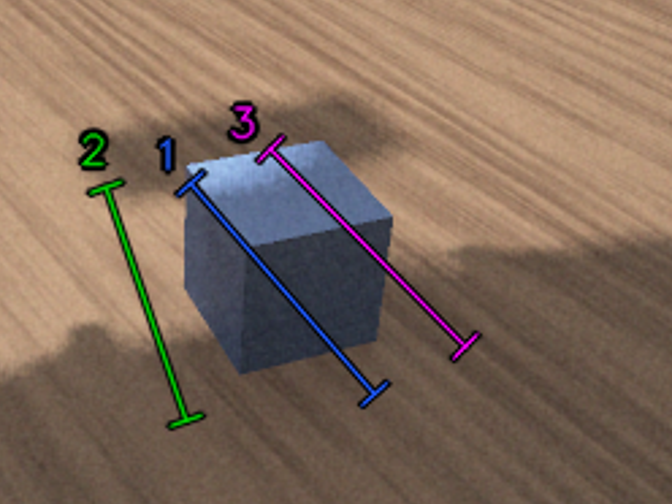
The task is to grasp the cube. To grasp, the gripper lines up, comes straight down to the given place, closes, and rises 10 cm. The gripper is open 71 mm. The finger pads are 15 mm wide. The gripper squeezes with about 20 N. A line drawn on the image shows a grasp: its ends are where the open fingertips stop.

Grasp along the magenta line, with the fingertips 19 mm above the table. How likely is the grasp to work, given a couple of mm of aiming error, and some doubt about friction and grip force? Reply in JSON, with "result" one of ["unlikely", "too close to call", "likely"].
{"result": "likely"}
